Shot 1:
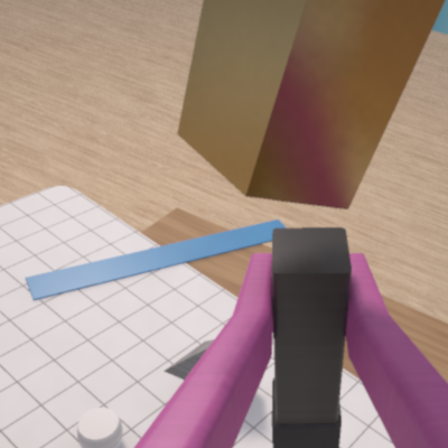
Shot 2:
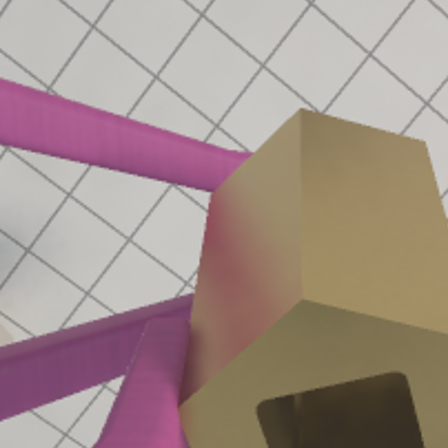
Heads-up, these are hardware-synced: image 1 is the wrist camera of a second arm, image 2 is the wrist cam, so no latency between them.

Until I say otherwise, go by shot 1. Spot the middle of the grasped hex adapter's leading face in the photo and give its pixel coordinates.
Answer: (277, 152)
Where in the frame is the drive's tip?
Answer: (310, 249)
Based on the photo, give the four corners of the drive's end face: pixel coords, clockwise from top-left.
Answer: (272, 227), (345, 227), (352, 272), (271, 273)
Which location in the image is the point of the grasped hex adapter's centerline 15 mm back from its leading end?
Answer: (310, 53)
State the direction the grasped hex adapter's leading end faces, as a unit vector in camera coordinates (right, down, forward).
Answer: [-0.31, 0.69, 0.65]
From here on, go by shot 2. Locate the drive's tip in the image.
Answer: (307, 250)
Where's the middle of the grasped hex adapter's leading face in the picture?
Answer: (331, 224)
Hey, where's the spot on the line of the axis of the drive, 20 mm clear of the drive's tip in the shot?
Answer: (313, 273)
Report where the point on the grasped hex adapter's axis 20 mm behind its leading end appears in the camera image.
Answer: (336, 302)
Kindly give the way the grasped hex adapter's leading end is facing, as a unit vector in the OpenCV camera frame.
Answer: [-0.02, -0.56, 0.83]
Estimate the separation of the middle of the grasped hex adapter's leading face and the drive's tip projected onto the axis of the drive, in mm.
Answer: 16.1
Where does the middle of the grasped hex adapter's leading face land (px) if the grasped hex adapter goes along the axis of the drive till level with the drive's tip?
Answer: (325, 210)
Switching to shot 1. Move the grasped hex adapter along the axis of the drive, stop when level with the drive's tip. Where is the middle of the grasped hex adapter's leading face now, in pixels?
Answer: (278, 240)
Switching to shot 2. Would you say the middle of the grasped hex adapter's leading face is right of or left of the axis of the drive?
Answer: Right
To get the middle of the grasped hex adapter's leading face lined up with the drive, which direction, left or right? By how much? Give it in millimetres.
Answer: 2.4 mm left
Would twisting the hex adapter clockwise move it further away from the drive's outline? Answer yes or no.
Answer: No
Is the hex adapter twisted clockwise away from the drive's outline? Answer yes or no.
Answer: No
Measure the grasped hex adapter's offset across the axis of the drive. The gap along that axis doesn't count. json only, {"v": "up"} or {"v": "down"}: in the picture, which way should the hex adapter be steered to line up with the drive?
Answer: {"v": "down"}
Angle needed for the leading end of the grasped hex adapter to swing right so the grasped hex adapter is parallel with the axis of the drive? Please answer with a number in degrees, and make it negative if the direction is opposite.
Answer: -1
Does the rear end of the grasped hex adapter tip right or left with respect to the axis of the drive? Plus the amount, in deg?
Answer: 1° left
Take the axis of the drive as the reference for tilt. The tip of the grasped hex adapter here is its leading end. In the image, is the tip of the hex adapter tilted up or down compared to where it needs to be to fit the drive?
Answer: up
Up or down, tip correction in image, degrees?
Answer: Down 18°
